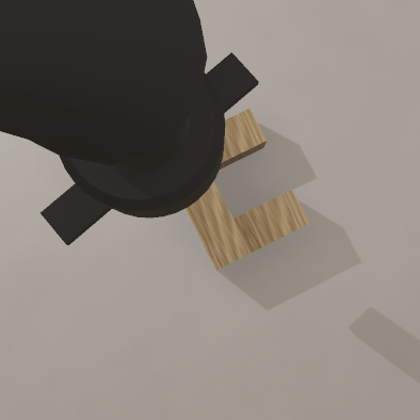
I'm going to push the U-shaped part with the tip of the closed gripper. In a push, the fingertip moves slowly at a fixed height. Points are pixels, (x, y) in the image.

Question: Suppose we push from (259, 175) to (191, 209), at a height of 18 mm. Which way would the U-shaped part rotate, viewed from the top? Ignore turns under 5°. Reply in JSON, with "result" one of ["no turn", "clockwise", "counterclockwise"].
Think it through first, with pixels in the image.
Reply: In the image, it goes mostly left.
The center of mass is at (226, 192).
The push's line passes through the center of mass.
Pushing left, through the center of mass, slides it with almost no turn.
Answer: {"result": "no turn"}
